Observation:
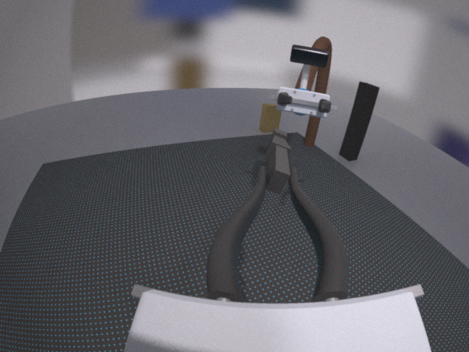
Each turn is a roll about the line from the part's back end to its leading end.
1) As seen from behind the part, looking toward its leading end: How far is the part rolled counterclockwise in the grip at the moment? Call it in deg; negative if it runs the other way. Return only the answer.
-24
